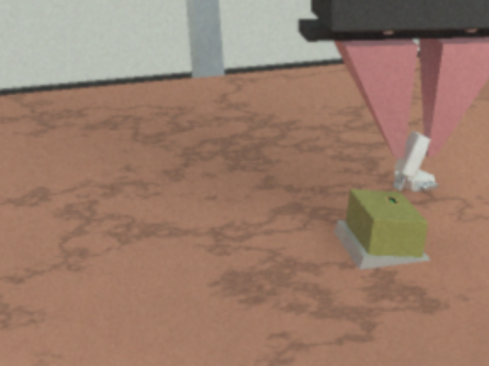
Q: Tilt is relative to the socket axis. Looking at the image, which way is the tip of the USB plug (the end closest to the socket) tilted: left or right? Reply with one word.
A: left

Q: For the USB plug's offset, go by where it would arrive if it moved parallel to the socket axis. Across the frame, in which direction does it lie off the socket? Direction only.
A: right

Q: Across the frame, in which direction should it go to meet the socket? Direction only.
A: left

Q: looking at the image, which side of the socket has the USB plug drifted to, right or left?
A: right

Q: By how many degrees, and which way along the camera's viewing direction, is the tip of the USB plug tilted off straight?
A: 10° toward the camera

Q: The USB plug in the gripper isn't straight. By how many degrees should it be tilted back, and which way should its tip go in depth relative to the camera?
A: 10°, tip away from the camera
